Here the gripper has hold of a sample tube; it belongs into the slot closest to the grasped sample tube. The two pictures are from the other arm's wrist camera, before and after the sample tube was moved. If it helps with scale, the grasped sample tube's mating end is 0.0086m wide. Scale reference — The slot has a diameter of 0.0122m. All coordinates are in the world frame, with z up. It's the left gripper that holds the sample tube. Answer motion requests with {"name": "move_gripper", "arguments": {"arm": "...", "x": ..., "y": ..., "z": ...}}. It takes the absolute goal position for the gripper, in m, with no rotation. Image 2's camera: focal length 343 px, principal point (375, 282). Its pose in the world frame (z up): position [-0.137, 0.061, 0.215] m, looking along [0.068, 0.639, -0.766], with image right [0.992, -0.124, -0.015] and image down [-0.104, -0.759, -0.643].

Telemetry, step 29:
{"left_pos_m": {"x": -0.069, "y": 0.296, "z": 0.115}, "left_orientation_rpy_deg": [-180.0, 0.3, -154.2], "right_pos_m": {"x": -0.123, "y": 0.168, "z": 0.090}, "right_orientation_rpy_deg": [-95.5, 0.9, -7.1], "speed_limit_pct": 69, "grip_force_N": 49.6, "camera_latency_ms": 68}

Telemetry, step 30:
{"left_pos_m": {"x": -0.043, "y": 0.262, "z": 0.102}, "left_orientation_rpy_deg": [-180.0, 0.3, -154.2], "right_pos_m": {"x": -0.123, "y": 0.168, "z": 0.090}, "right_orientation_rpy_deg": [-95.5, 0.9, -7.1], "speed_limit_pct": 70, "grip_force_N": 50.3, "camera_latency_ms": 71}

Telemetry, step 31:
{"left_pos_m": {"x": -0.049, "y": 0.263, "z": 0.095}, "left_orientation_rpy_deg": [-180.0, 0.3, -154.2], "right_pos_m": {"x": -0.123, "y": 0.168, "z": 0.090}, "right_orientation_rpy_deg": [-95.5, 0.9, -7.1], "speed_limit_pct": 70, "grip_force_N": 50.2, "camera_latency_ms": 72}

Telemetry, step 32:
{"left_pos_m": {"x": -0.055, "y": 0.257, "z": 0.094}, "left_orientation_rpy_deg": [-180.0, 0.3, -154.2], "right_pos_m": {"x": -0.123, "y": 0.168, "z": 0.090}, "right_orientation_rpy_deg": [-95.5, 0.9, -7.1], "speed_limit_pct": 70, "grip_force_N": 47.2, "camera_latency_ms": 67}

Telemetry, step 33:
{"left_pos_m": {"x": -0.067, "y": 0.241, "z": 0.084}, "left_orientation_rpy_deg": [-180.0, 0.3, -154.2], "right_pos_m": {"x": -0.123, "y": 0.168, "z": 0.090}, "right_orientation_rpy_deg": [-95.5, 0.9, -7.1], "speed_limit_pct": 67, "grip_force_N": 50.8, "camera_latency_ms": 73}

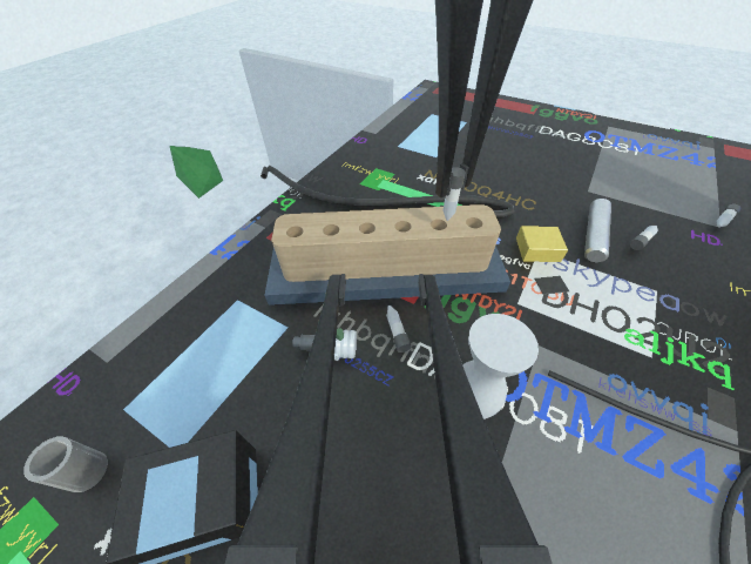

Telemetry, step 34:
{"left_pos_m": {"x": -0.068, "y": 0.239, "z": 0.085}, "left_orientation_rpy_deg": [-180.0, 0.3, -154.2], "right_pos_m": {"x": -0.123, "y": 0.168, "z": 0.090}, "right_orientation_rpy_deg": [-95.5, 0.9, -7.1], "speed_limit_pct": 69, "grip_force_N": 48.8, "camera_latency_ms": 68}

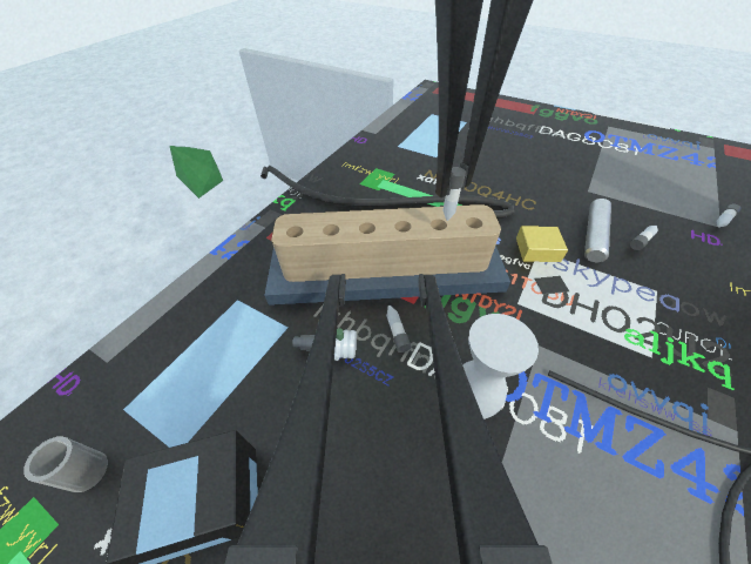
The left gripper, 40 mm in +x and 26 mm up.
{"name": "move_gripper", "arguments": {"arm": "left", "x": -0.028, "y": 0.239, "z": 0.111}}
